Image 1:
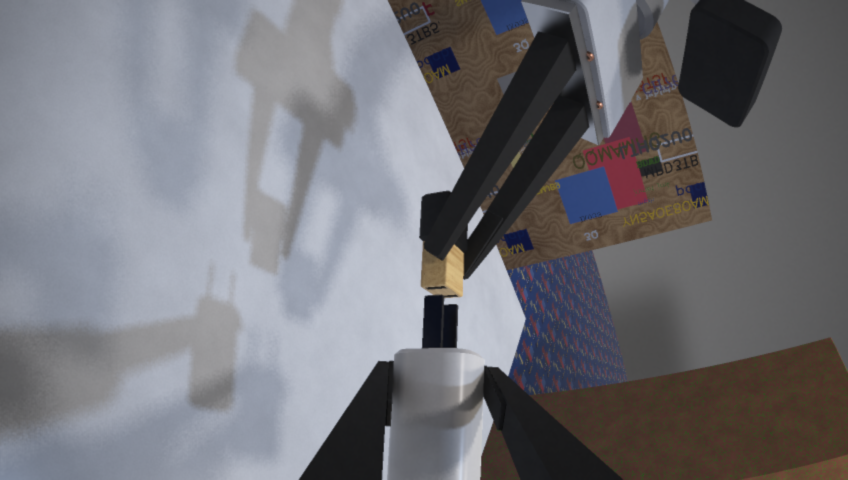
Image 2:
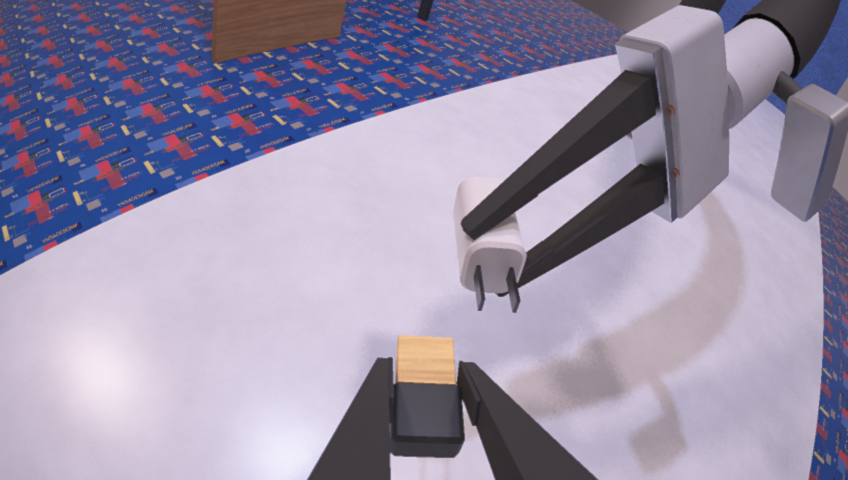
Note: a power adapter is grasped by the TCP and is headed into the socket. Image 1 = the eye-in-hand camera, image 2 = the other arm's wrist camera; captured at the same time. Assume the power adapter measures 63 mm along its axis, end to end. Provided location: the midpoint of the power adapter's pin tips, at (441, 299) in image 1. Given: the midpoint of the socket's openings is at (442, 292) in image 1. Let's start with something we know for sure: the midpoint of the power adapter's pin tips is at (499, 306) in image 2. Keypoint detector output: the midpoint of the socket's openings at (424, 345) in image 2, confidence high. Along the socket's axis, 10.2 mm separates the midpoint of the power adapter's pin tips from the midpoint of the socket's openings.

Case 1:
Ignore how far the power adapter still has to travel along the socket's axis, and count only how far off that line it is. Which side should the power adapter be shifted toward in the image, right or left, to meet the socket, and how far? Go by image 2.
Left, 27 mm
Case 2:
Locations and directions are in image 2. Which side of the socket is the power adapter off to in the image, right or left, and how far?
Right, 27 mm
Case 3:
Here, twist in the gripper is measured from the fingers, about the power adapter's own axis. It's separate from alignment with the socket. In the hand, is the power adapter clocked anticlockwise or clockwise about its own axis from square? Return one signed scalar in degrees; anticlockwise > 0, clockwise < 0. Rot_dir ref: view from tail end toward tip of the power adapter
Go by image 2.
28.9
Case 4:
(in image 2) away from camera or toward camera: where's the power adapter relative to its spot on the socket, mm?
toward camera, 5 mm
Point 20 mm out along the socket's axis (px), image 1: (440, 342)
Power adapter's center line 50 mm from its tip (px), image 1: (435, 453)
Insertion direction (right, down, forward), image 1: [0.05, -0.94, 0.34]
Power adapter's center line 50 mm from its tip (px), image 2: (483, 218)
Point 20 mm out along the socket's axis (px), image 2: (423, 301)
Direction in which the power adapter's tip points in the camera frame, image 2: [0.02, 0.67, -0.74]
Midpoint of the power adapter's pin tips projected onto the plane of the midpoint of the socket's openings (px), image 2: (503, 329)
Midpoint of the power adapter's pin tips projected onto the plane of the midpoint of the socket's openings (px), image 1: (443, 270)
